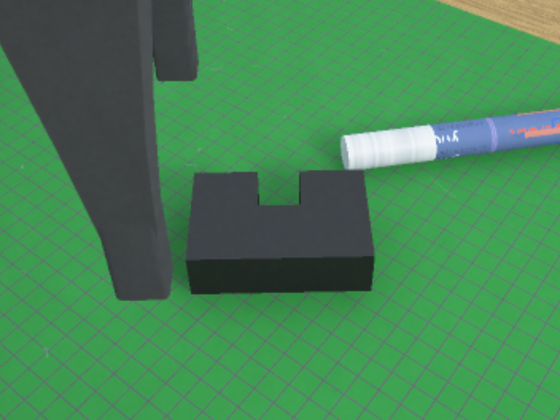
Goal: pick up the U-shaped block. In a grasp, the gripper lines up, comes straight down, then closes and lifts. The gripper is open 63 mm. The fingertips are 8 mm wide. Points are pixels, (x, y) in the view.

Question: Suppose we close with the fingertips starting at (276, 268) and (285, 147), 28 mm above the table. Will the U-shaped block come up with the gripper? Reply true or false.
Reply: false
